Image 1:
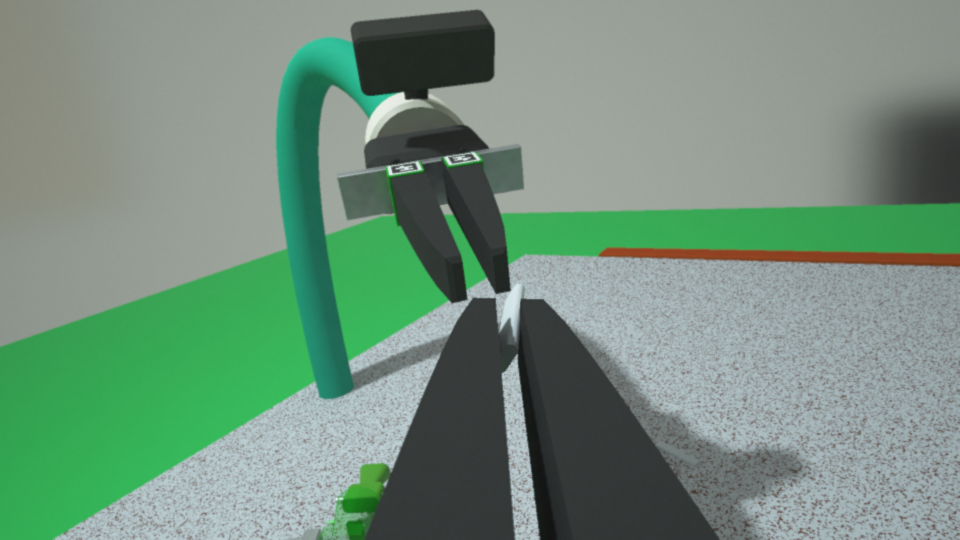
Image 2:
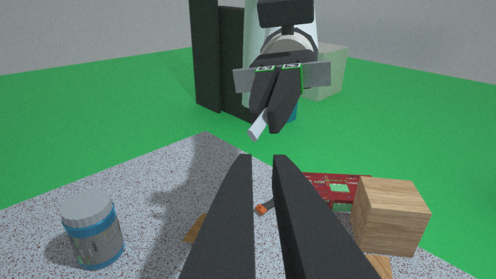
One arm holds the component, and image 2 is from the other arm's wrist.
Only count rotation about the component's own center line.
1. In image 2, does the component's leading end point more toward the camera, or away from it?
toward

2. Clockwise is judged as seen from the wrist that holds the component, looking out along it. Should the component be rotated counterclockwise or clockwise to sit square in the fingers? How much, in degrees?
28° counterclockwise

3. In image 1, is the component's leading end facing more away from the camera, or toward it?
away

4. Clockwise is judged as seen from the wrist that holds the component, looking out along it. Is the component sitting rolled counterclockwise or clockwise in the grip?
clockwise

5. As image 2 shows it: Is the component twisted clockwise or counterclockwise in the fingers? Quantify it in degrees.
28° counterclockwise
